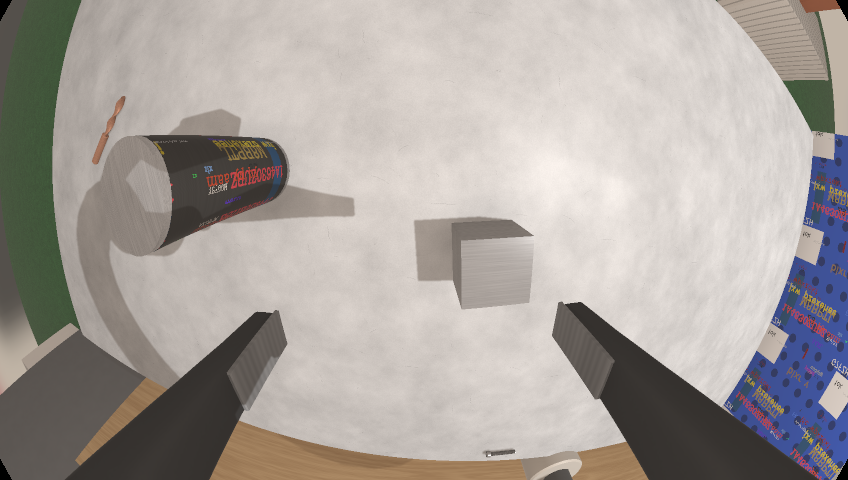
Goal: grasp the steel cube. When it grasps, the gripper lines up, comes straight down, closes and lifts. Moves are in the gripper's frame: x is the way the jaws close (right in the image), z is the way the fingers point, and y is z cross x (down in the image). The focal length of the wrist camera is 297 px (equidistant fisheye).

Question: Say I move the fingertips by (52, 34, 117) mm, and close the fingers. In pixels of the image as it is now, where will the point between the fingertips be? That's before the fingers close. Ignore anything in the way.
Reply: (491, 273)

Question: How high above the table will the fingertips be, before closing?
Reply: 32 mm

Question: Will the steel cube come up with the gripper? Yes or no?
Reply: Yes
